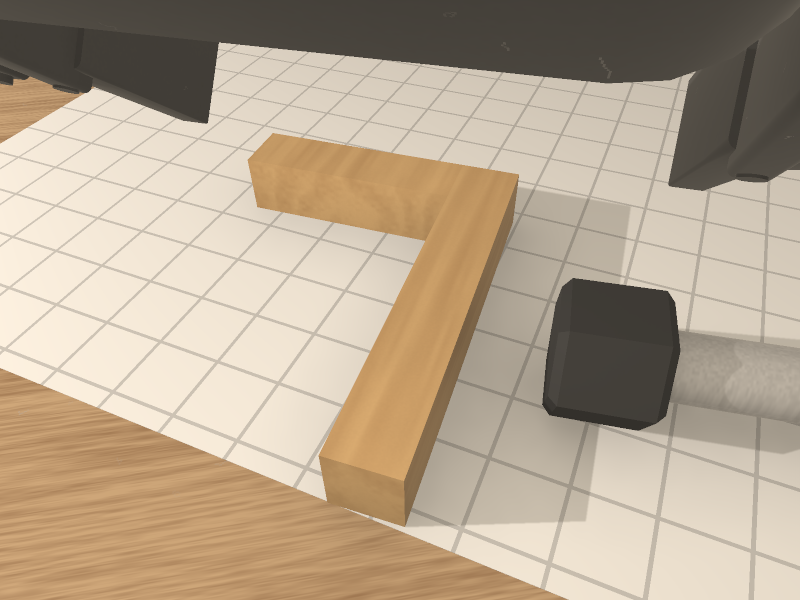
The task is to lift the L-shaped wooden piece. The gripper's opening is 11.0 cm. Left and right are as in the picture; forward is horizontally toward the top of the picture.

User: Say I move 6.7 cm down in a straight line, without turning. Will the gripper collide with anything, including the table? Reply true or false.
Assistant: false
